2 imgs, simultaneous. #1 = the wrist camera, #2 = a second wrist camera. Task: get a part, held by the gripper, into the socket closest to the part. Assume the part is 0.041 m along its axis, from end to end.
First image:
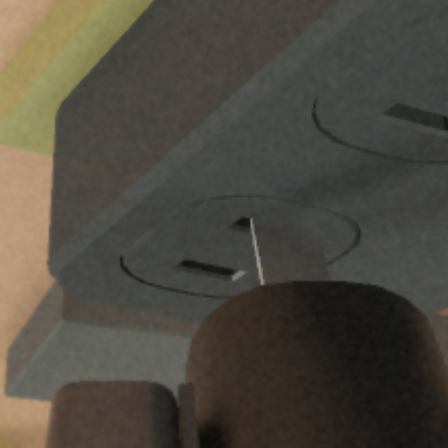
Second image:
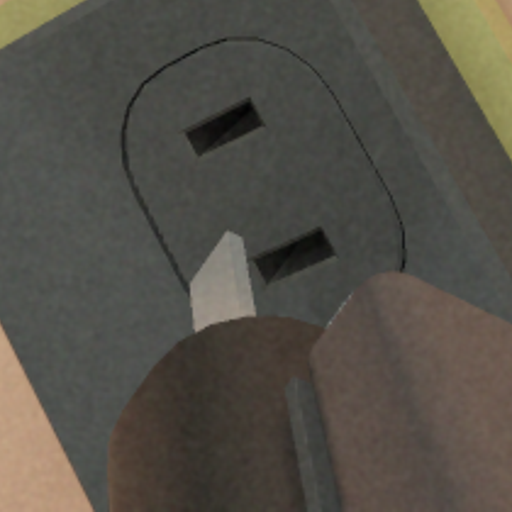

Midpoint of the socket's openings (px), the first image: (237, 250)
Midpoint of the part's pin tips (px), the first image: (278, 268)
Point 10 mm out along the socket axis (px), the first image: (242, 345)
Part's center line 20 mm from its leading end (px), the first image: (310, 426)
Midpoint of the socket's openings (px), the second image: (256, 194)
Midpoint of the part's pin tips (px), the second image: (278, 287)
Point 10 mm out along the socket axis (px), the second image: (221, 233)
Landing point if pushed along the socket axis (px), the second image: (291, 269)
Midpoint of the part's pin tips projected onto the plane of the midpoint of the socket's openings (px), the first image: (275, 228)
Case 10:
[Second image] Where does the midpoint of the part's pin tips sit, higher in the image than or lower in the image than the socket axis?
Lower
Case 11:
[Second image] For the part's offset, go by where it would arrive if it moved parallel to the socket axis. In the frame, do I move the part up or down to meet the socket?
up
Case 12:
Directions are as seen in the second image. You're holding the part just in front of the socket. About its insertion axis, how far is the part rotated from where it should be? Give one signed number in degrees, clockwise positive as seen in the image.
-26°
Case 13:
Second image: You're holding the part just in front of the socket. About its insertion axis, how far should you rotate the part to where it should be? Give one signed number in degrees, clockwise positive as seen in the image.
+26°
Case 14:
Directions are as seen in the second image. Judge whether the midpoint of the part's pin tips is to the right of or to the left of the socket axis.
Right
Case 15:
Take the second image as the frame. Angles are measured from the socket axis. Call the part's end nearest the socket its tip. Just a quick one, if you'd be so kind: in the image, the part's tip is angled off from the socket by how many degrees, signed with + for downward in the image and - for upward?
-16°
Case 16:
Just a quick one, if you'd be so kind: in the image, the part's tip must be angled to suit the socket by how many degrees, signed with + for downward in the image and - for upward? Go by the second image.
+16°
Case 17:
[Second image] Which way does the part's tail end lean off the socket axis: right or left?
Right
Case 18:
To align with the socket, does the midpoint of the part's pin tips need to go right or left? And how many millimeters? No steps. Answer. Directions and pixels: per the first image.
Left, 4.2 mm
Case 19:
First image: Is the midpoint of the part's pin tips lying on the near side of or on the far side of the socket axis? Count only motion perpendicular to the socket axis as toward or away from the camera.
Near side
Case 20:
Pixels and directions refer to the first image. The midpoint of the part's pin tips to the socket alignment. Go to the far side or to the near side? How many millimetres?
Far side, 5.7 mm
